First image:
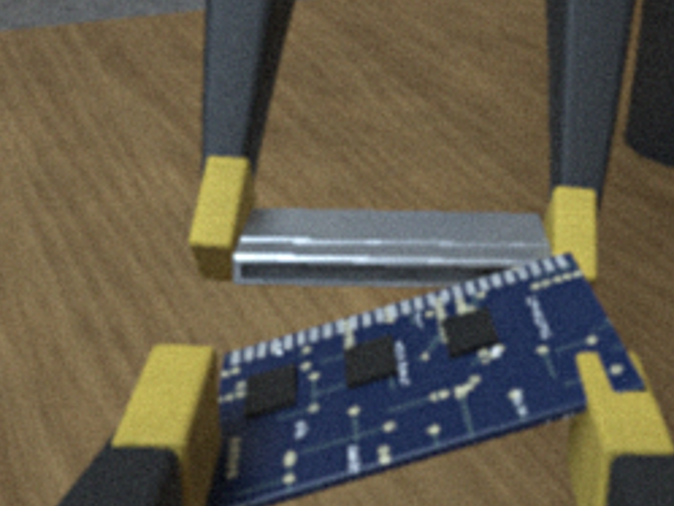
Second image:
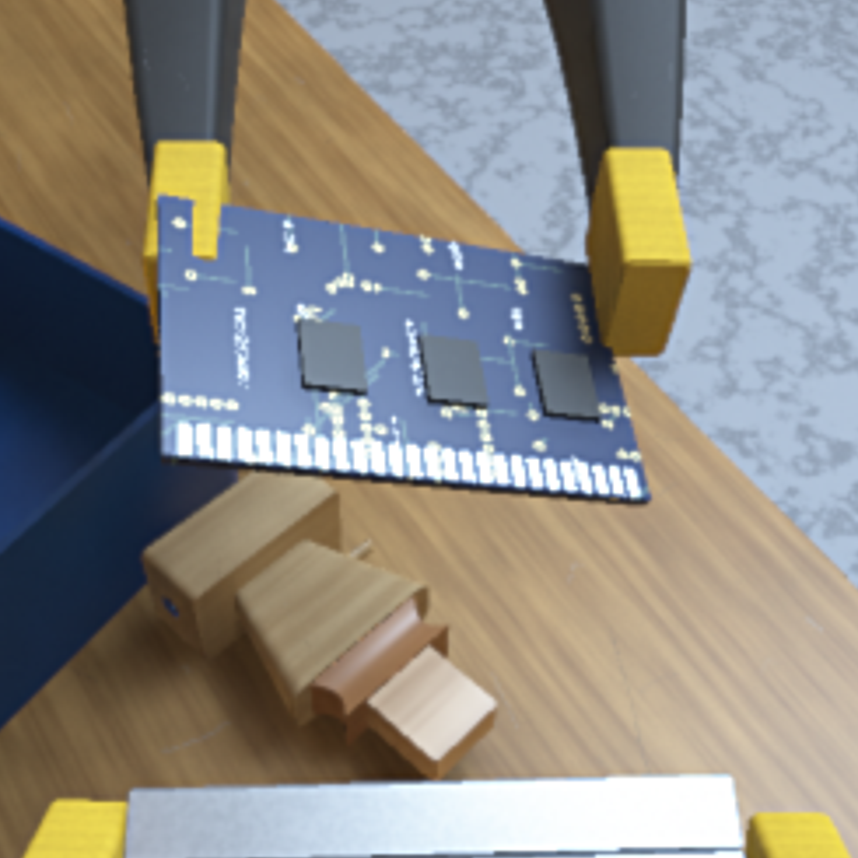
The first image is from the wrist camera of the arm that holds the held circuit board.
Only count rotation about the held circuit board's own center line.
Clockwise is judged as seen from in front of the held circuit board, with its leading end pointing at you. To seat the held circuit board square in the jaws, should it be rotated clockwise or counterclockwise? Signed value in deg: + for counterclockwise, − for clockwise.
17
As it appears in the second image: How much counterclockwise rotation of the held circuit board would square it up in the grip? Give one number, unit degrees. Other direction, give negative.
17
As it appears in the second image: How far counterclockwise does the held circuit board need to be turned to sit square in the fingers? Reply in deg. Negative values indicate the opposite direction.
17
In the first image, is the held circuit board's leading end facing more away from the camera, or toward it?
Away
